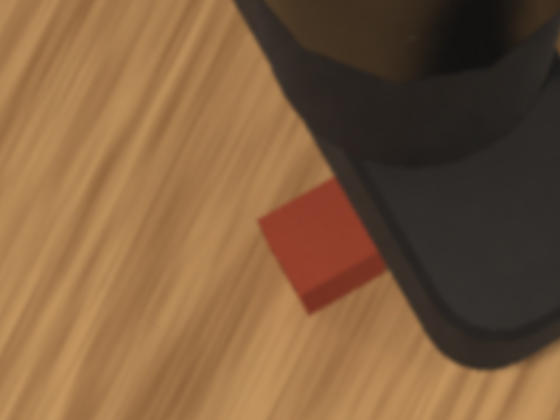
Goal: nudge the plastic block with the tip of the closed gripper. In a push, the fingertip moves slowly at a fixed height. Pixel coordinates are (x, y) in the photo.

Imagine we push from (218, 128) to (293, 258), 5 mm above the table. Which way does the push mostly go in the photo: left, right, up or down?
down

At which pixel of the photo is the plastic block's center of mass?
(323, 247)

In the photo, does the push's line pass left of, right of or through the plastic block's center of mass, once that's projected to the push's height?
Left of it

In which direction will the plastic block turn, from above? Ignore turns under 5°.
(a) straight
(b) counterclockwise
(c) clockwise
b
